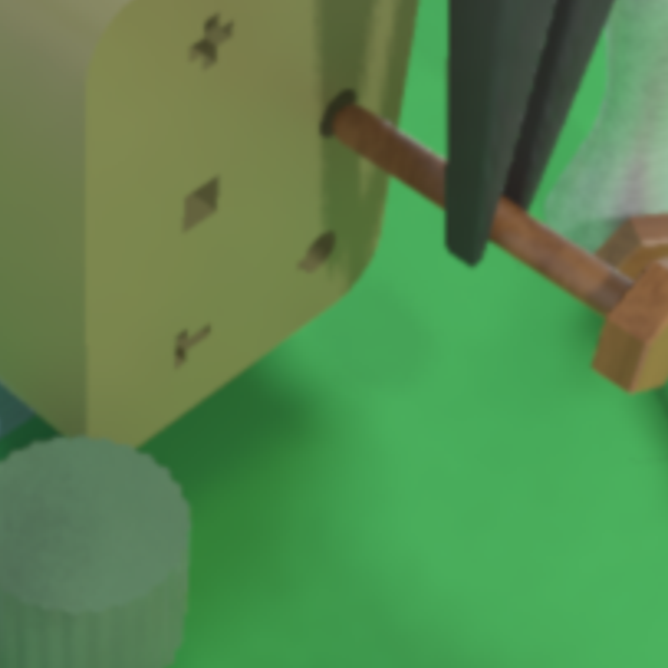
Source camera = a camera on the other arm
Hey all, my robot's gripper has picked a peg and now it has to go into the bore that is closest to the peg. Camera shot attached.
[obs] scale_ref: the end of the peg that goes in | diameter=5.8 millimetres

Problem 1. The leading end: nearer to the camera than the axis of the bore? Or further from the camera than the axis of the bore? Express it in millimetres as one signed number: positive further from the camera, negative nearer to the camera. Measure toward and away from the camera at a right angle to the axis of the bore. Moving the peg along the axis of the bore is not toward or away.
0
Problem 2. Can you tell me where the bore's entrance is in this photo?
(337,113)
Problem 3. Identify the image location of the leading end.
(338,115)
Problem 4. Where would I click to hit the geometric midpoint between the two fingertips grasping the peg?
(481,244)
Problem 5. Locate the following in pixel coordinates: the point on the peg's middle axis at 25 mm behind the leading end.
(477,206)
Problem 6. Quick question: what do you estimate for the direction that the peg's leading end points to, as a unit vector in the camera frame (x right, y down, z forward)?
[-0.69, -0.59, 0.42]
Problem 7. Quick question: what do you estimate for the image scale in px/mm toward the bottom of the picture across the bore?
7.5
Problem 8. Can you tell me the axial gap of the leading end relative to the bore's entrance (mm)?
0
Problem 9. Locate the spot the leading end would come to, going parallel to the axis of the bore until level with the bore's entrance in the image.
(337,115)
